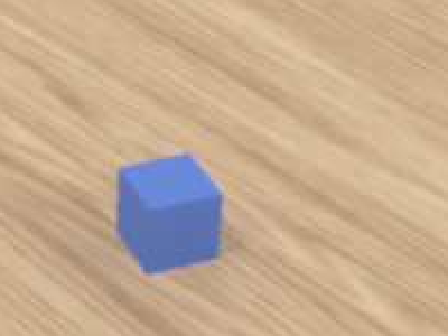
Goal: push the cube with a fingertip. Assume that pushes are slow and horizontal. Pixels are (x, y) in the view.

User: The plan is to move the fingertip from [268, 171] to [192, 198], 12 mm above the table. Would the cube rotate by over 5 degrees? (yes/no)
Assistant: no
